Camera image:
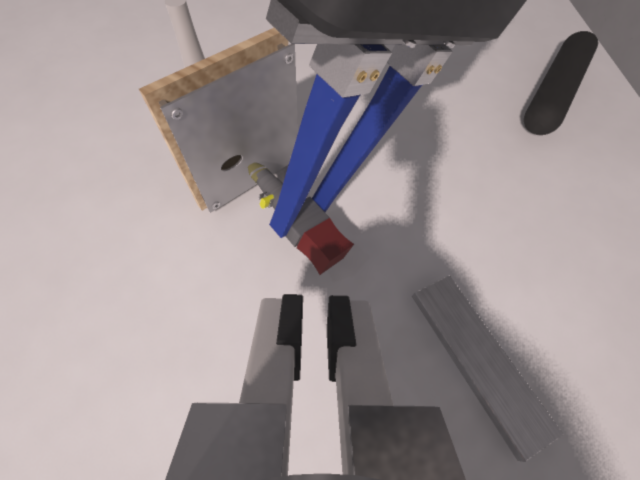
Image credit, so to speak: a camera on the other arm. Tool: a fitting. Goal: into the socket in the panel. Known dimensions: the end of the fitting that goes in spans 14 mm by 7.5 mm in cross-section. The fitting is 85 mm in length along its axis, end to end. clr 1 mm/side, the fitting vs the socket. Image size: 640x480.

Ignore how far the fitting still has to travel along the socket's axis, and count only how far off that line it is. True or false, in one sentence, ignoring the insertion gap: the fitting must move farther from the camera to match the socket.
False, it must not move farther from the camera.
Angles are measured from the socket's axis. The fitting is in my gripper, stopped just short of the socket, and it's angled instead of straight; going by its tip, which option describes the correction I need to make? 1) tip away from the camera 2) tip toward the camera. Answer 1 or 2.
1
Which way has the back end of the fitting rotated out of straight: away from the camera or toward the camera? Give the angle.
Away from the camera, 6°
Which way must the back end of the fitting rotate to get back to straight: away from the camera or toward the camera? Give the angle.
Toward the camera, 6°
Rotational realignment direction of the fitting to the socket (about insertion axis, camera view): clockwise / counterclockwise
counterclockwise
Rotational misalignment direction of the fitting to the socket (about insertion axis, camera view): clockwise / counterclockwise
clockwise
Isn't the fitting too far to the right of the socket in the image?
Yes
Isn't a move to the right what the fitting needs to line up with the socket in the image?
No
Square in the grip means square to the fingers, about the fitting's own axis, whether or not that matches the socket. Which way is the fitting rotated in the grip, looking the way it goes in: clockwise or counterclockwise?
counterclockwise
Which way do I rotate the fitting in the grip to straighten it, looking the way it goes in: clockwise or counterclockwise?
clockwise
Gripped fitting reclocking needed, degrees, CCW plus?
-6°
